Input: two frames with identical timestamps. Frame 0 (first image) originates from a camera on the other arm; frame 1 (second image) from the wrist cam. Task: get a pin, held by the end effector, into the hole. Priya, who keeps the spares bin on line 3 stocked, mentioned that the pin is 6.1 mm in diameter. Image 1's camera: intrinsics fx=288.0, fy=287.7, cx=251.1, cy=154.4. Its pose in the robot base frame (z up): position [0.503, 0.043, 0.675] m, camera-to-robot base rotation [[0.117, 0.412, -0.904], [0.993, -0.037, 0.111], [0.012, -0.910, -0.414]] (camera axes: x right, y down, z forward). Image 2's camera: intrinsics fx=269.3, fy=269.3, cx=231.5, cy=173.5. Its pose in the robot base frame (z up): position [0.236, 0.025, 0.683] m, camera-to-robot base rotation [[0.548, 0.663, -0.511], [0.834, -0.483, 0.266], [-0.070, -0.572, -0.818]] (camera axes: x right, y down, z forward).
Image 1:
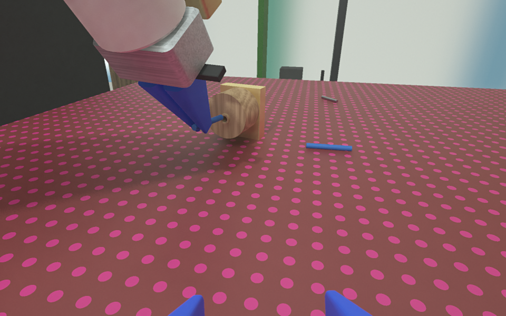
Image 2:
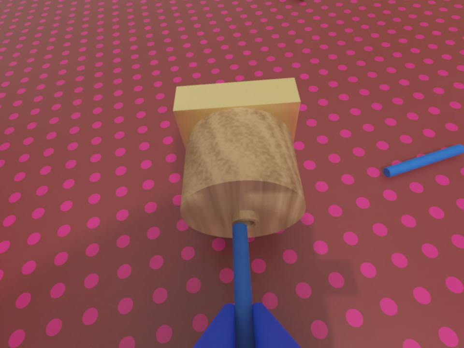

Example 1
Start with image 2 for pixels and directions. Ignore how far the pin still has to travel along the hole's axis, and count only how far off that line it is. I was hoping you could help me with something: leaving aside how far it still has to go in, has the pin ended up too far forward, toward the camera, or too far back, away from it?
forward

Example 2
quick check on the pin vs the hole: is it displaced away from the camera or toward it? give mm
toward the camera, 2.4 mm

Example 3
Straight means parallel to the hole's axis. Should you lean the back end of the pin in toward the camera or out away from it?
away

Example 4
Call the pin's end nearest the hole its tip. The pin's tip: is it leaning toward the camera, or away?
away

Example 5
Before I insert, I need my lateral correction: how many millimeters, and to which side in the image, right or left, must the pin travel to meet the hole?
2.5 mm, right

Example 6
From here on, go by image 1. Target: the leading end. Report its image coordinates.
(221, 117)

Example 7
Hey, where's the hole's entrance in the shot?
(223, 119)

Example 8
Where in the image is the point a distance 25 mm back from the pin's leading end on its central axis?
(208, 122)

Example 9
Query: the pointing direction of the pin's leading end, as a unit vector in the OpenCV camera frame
[0.42, -0.31, 0.85]

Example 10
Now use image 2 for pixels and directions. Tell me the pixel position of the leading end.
(239, 226)

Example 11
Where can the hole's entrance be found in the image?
(245, 224)

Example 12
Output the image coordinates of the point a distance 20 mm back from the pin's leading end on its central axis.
(242, 275)

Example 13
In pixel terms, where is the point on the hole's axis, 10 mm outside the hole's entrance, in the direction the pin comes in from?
(247, 248)

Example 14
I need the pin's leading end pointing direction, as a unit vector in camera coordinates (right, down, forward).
[-0.03, -0.78, 0.63]

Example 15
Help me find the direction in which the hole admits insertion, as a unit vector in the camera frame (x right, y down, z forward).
[-0.03, -0.82, 0.57]

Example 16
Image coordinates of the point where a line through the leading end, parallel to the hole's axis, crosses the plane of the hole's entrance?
(239, 222)

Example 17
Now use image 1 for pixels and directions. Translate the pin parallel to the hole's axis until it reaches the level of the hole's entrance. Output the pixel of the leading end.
(221, 116)
